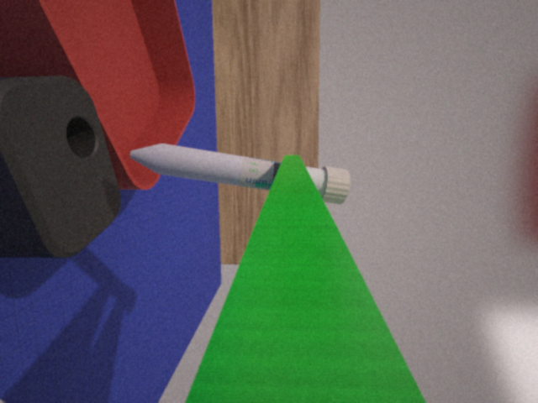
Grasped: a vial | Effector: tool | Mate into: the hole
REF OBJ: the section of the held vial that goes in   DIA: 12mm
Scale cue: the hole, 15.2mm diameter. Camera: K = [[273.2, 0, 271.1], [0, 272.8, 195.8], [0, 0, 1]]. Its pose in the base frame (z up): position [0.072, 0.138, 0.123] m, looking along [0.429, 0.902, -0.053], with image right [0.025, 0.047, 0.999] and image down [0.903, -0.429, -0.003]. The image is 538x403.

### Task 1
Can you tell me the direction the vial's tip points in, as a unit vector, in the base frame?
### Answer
[-0.21, -0.10, -0.97]
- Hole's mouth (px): [83, 137]
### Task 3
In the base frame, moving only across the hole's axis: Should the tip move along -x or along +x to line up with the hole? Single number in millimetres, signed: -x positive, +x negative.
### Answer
6.3
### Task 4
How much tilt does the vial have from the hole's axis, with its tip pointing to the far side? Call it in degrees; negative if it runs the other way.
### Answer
-8.6
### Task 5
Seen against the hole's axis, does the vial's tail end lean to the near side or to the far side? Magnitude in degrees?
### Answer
8.6 deg to the far side
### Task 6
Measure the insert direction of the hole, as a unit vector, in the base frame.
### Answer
[0.00, 0.00, -1.00]
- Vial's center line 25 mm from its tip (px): [197, 164]
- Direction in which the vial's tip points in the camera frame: [-0.98, -0.14, -0.13]
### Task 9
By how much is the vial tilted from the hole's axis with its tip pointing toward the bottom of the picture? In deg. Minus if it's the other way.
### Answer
-10.1
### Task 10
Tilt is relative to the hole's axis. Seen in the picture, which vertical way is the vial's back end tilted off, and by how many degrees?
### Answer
Down, 10.1°
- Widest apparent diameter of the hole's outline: 41 px
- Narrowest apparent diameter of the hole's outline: 28 px
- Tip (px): [131, 154]
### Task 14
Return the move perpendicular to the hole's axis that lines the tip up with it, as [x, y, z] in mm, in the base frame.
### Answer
[-6.3, 1.7, 0.0]
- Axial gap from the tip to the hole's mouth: 18.3 mm
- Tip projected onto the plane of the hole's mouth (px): [85, 154]
